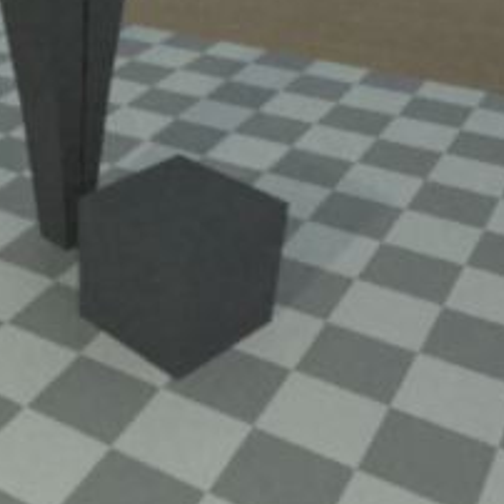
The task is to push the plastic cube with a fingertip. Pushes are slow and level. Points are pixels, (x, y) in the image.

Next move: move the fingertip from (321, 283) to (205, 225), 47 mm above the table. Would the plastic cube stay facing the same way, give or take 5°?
Yes.

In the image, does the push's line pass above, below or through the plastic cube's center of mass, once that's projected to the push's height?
Through it
